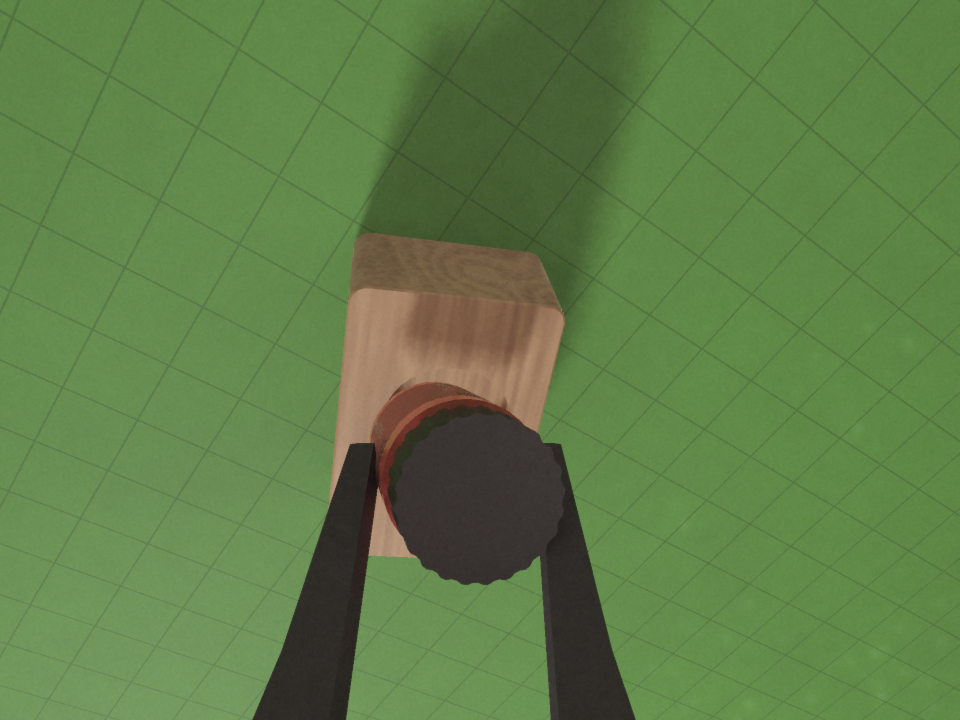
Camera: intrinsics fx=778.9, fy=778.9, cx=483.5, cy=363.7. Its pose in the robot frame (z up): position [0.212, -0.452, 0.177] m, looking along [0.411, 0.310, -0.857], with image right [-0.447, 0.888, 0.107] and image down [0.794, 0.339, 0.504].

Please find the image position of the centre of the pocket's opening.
x=446, y=423
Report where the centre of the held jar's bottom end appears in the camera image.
x=432, y=444
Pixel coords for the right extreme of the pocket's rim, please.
x=510, y=417
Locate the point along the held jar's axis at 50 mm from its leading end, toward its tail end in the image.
x=477, y=495
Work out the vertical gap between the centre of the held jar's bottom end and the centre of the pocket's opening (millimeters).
10.1 mm
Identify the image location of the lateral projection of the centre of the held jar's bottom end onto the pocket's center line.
x=449, y=450
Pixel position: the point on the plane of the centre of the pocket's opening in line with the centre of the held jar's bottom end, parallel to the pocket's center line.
x=429, y=417
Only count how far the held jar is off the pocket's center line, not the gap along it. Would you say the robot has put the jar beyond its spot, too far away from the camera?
No
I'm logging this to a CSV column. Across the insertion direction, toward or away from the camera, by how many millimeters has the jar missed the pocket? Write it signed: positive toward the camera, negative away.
2.2
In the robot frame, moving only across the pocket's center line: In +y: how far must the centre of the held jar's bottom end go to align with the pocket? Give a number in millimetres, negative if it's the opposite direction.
+4.3
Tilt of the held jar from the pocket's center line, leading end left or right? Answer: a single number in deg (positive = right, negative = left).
-8
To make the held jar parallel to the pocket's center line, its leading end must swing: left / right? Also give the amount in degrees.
Right, 8 degrees
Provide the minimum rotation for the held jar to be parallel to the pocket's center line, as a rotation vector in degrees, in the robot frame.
[-6, 27, 0]
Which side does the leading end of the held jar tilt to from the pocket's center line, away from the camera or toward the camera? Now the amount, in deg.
Away, 26 degrees
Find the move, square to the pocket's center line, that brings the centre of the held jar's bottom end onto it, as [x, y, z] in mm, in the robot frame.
[0.0, 4.3, 0.0]
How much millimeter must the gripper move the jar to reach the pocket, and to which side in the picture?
3.7 mm to the right
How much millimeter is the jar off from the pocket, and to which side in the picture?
3.7 mm to the left
